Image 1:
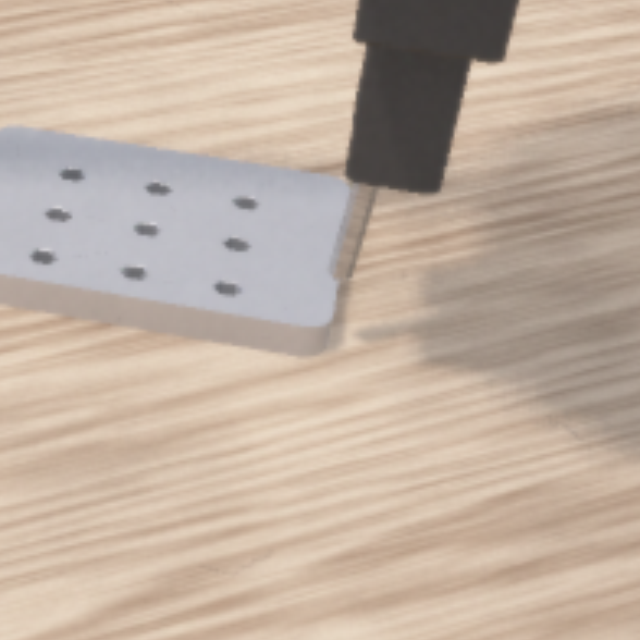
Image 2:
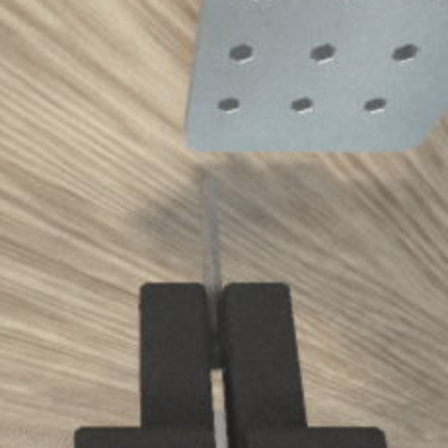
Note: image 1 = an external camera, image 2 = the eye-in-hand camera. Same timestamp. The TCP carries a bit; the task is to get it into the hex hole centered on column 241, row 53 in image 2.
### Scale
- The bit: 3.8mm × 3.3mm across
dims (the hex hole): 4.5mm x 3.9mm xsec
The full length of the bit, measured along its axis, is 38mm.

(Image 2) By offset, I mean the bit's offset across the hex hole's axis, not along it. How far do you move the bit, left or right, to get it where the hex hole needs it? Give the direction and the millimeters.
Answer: 9 mm right
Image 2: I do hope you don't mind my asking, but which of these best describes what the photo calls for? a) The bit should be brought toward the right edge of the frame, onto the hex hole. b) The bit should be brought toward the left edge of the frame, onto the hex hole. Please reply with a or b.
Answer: a
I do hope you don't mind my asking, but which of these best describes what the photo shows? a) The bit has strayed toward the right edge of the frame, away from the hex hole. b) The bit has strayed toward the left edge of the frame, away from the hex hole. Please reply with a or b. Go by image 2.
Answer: b
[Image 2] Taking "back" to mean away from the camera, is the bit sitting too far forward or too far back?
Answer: too far back
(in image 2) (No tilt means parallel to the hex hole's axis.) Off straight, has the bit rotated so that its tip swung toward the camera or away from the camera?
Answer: Toward the camera
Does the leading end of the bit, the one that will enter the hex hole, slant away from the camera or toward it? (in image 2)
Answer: toward
